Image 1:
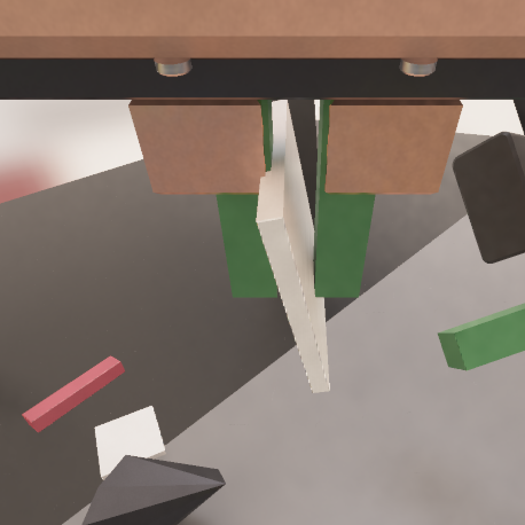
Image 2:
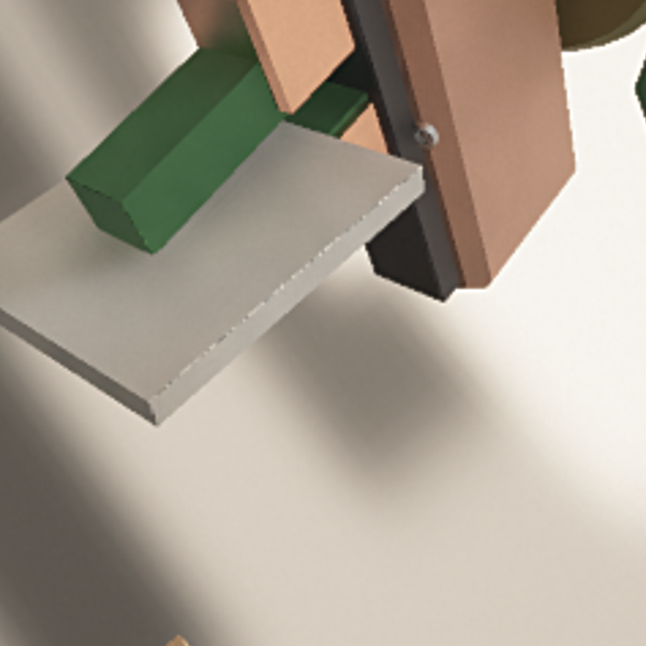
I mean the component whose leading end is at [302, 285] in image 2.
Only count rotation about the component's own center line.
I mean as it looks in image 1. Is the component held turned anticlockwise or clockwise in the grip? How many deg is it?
anticlockwise, 12°

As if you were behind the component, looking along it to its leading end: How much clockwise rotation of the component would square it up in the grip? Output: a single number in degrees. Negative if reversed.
12
